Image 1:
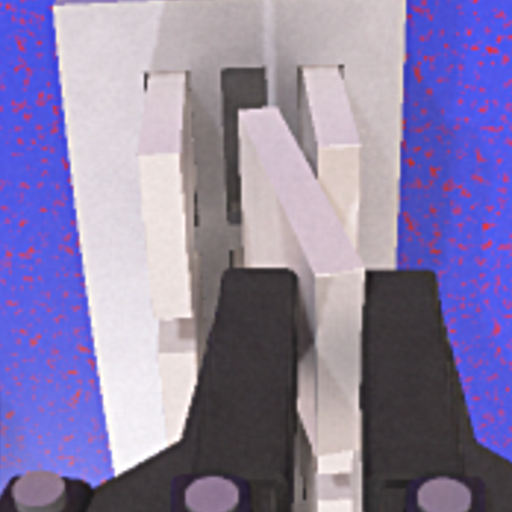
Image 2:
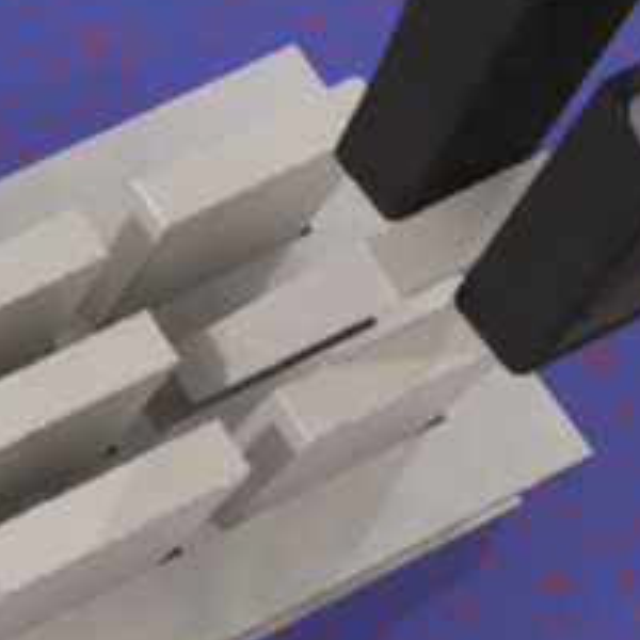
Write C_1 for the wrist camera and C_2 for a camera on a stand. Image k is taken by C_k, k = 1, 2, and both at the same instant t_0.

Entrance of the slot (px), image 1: (246, 148)
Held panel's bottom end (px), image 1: (259, 188)
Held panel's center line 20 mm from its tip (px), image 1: (290, 258)
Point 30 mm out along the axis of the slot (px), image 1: (253, 249)
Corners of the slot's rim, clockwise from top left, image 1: (220, 68), (266, 66), (270, 223), (227, 225)
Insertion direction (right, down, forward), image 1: [-0.10, -0.48, 0.87]
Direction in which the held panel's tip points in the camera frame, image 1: [-0.26, -0.46, 0.85]
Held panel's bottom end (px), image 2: (287, 325)
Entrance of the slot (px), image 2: (250, 349)
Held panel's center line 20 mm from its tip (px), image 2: (376, 278)
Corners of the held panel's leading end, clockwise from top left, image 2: (163, 353), (380, 248), (409, 297), (192, 404)
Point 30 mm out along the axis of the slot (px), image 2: (346, 238)
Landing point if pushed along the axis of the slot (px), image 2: (251, 365)
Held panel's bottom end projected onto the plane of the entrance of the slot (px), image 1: (256, 153)

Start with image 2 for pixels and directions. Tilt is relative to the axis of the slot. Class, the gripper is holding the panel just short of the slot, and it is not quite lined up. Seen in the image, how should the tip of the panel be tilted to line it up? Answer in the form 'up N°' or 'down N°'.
down 8°

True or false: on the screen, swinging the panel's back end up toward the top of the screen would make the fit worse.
False

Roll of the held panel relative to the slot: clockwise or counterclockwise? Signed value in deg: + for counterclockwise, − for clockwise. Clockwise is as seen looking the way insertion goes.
0

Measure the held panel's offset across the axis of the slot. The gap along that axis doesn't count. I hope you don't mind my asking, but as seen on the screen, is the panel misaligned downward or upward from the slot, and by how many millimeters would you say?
Downward, 2 mm

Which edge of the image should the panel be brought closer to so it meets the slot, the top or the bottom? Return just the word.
top

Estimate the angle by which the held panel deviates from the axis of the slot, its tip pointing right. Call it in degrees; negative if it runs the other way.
-4

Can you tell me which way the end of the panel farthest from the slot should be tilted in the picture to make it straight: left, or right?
Left

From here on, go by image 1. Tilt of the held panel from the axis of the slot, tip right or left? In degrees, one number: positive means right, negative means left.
-9

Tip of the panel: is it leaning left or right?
Left.
